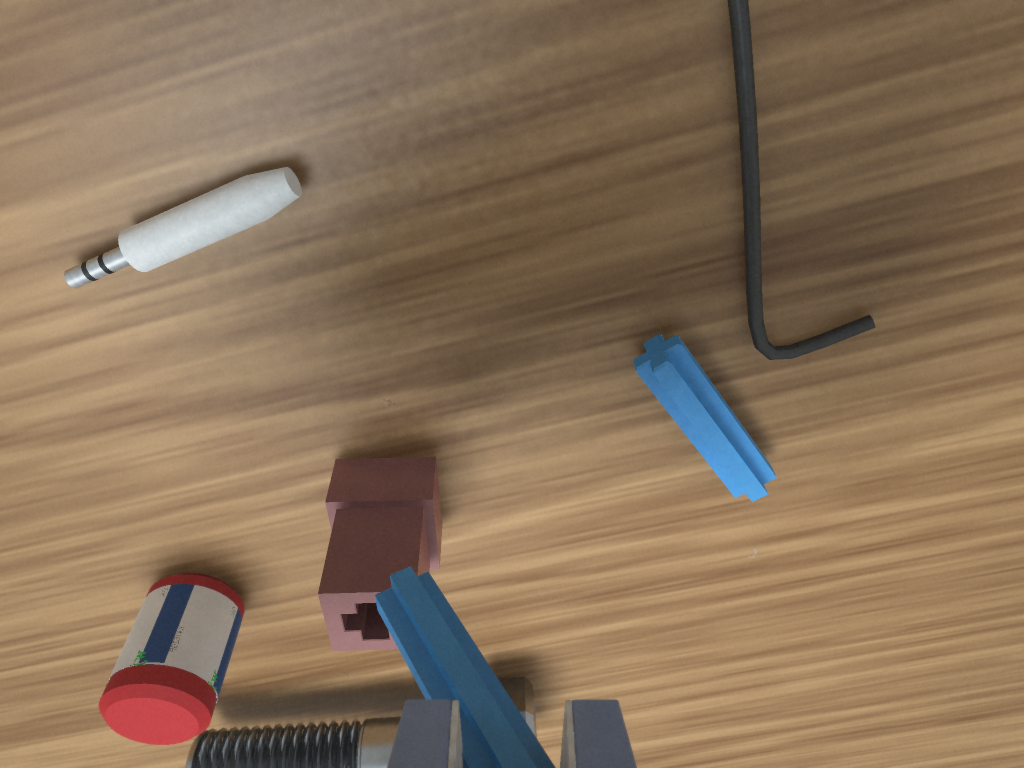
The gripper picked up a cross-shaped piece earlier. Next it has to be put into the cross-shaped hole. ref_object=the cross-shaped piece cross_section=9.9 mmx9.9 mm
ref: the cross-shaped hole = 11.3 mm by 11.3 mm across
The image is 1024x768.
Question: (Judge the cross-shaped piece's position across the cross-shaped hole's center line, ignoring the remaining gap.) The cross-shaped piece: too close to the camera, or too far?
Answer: Too close
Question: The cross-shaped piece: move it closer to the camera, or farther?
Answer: Farther
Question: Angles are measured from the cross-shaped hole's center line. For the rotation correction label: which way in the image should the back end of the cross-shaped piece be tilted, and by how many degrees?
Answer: Left, 28°
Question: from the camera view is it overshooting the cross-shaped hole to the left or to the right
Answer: to the right
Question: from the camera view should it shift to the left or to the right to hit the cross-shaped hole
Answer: to the left
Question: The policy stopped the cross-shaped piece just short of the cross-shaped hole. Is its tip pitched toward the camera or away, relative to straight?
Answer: Its tip is pitched away from the camera.
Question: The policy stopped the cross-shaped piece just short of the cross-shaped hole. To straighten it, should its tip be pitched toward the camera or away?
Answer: Its tip should be pitched toward the camera.
